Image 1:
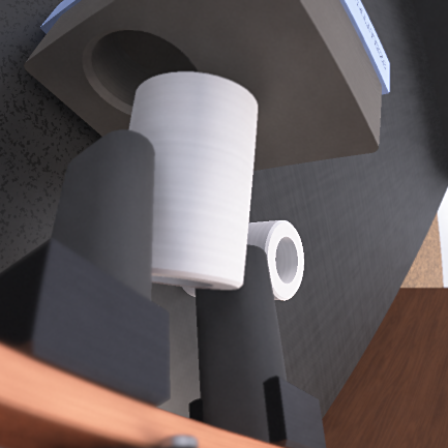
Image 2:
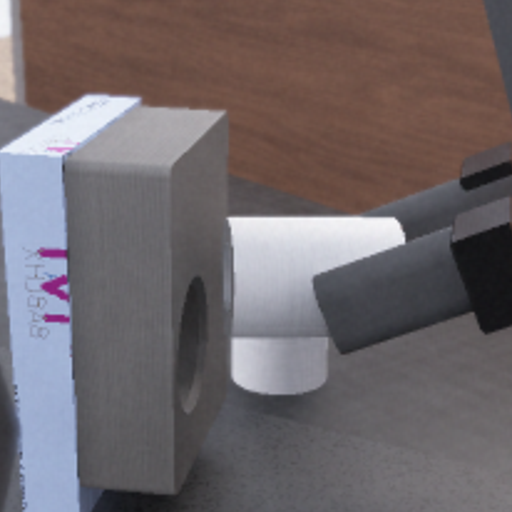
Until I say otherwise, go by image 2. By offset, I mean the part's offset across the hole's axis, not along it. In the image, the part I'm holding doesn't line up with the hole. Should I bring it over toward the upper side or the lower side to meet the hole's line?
lower

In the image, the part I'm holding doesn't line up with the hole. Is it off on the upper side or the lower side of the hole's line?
upper

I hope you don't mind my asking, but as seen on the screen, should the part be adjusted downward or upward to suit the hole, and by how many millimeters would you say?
Downward, 17.8 mm

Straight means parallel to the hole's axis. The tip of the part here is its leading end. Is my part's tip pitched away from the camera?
No.

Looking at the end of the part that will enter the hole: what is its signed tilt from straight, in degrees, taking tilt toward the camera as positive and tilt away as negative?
17°

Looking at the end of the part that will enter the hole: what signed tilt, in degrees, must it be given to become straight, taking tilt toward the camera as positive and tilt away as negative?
-17°

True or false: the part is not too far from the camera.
False

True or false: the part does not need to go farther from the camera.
True

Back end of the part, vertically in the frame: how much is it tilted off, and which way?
5°, up
